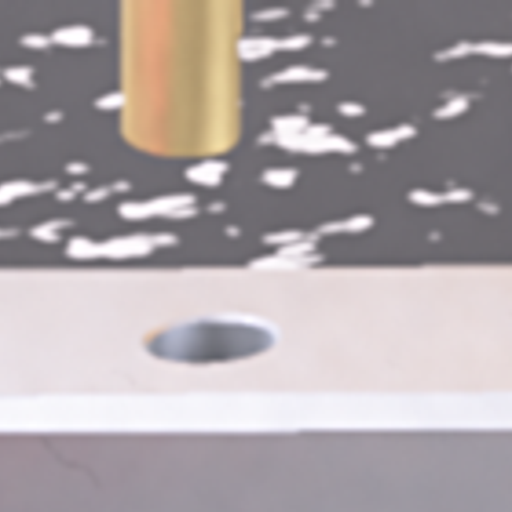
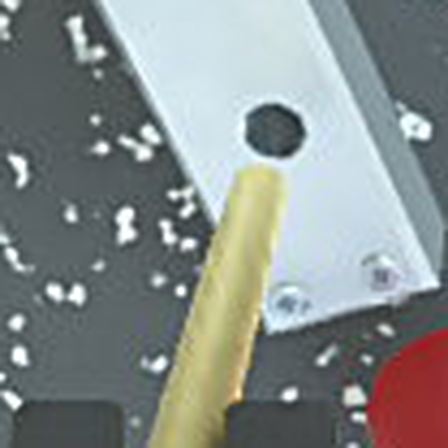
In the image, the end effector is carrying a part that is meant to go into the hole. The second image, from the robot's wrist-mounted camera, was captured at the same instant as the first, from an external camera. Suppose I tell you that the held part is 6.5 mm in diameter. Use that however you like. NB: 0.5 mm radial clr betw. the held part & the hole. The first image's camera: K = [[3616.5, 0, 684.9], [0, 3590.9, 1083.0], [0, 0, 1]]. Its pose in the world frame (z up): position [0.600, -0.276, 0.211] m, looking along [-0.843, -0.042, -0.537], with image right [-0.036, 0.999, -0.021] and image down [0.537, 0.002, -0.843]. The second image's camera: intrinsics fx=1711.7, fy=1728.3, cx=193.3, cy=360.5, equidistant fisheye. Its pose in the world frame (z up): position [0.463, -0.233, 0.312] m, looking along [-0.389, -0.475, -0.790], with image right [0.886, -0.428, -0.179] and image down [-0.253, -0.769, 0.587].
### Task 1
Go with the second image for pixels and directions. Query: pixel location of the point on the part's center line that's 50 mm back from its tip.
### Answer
(199, 407)

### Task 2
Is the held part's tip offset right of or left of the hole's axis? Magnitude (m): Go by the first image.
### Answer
Left, 0.0006 m

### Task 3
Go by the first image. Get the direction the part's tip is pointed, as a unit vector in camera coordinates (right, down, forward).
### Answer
[-0.09, 0.78, 0.62]

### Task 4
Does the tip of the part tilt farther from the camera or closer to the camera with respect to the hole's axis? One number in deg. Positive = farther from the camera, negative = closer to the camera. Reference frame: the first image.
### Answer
+7

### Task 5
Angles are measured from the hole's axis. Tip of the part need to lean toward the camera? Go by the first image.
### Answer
Yes

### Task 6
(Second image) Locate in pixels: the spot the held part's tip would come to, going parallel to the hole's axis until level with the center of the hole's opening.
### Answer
(273, 137)

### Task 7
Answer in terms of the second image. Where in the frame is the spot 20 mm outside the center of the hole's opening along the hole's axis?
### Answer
(248, 220)

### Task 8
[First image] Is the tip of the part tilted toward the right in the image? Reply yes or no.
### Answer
no

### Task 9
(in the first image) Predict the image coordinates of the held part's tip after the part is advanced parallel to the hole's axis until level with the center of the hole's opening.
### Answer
(200, 337)

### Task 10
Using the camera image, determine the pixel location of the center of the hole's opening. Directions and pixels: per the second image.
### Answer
(273, 132)

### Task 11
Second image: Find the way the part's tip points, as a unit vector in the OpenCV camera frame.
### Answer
[0.14, -0.47, 0.87]

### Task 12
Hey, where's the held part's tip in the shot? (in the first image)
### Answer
(180, 132)

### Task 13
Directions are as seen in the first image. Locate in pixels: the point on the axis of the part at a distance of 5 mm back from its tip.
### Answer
(181, 48)

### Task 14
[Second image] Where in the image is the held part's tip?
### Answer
(258, 190)

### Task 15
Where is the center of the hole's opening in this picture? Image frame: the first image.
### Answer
(211, 338)

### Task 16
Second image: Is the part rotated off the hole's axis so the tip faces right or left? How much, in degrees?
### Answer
0 degrees

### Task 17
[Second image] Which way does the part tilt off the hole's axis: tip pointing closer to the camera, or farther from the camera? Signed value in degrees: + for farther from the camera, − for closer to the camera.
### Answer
+9

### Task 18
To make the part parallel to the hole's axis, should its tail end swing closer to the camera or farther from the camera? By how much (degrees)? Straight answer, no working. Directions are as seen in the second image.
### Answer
Farther, 9 degrees
